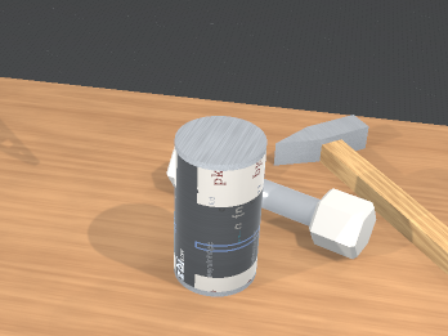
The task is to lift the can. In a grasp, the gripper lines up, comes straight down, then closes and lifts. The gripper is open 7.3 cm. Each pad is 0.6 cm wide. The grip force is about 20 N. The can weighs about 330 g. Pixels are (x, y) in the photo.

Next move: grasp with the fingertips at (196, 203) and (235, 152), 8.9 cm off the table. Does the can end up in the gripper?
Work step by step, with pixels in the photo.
Way in: clear.
The fingers overlap it by 3.3 cm from their tips.
Width at the pads: 6.5 cm
Once gripped, the pads press on it head-on.
Weight: about 330 g
Center of mass: (217, 207), 0.2 cm horizontally from the middle of where it's gripped
The pads can hold that.
Answer: Yes
